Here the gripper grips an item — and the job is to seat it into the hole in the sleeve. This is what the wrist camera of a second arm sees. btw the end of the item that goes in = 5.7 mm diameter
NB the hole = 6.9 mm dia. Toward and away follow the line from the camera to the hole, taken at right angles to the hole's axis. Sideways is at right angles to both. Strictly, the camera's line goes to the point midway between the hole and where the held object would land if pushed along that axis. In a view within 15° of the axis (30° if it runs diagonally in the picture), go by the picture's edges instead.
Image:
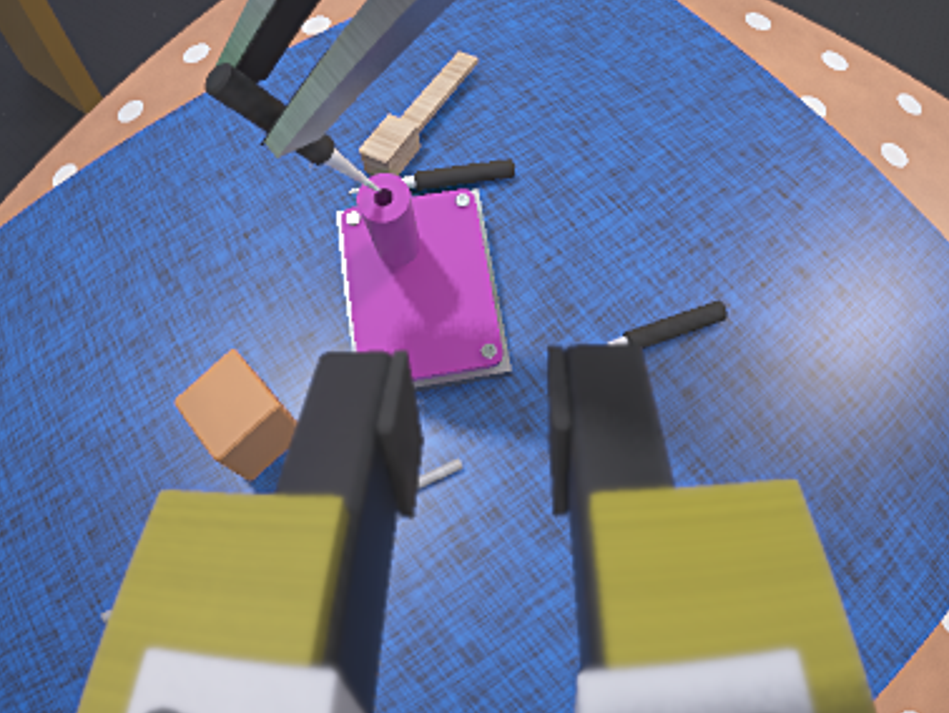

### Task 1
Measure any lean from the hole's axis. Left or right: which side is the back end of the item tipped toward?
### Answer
Left

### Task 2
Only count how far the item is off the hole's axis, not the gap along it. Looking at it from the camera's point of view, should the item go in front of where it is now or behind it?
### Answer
front

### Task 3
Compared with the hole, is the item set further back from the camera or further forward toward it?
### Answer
Further back
